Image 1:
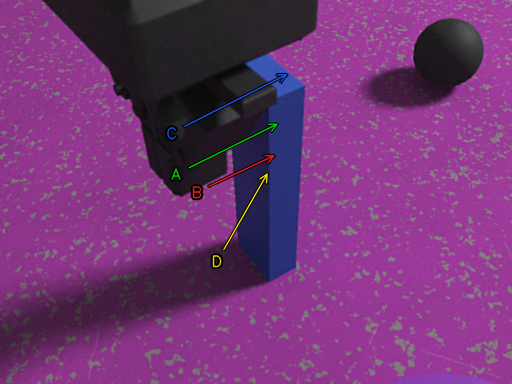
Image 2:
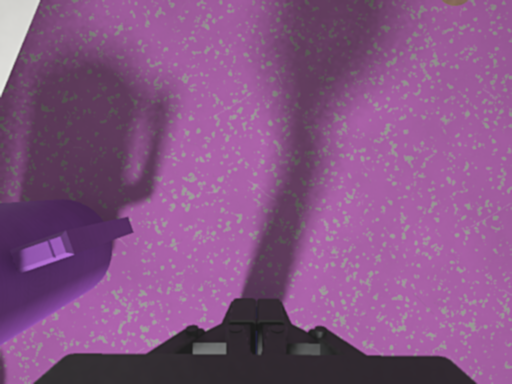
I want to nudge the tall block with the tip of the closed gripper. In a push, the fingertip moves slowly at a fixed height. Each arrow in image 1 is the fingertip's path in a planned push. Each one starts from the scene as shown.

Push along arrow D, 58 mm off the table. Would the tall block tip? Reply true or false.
true

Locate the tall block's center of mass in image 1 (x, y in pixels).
[265, 178]

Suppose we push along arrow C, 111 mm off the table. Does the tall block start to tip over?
Yes.
